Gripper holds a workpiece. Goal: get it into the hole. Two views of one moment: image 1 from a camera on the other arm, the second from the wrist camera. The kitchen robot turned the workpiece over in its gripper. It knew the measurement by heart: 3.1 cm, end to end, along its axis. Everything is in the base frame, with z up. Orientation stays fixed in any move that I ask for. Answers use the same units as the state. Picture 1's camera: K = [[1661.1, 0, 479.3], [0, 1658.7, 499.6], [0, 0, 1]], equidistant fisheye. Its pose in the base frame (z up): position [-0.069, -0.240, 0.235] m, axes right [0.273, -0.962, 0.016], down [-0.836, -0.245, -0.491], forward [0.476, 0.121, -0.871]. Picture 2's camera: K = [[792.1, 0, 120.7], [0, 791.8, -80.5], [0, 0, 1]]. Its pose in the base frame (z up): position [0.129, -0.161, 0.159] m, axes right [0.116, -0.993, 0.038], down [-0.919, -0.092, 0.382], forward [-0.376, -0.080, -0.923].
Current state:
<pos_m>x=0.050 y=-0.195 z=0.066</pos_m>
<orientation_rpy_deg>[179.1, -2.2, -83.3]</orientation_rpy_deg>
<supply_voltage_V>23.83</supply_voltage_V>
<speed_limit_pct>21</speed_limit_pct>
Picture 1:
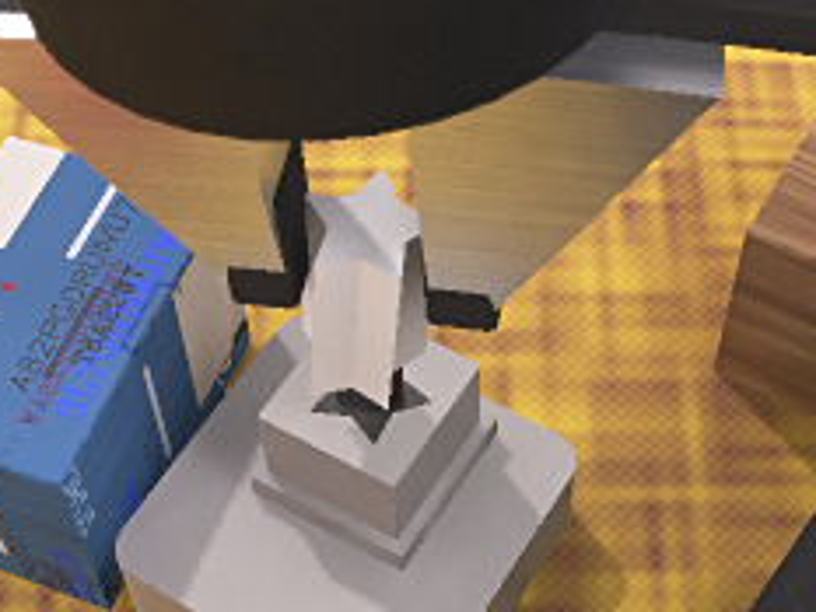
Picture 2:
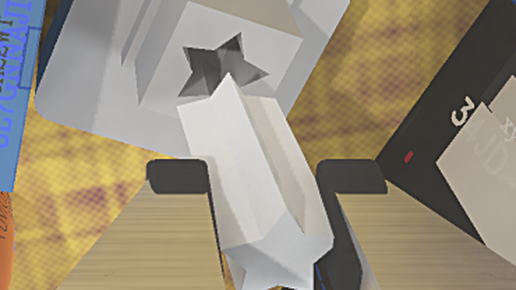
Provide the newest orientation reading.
[179.1, -2.2, -83.3]

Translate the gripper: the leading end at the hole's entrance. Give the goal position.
x=0.052 y=-0.195 z=0.055

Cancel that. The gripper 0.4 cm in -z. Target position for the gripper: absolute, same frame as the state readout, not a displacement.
x=0.050 y=-0.195 z=0.062
